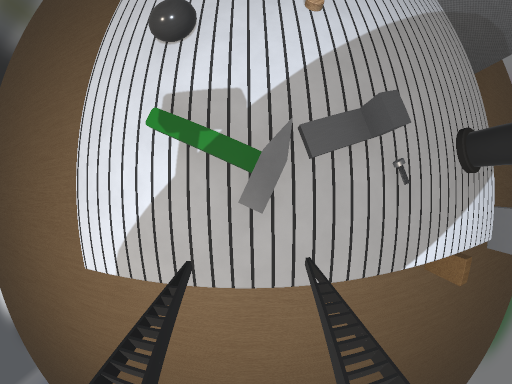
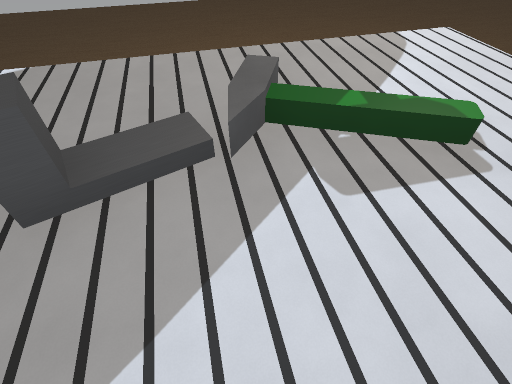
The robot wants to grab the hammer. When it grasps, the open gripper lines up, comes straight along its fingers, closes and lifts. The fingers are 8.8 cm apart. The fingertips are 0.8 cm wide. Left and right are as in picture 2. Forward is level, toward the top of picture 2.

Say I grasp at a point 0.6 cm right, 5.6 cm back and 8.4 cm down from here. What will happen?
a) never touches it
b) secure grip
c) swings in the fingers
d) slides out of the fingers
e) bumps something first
c
